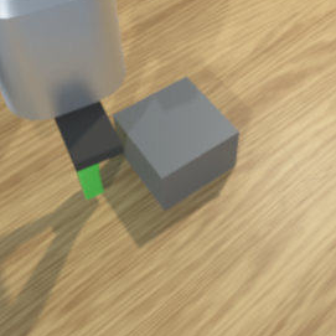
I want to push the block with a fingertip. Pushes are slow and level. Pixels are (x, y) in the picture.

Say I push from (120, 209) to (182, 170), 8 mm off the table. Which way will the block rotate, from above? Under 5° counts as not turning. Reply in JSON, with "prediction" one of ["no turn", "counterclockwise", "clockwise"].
{"prediction": "counterclockwise"}
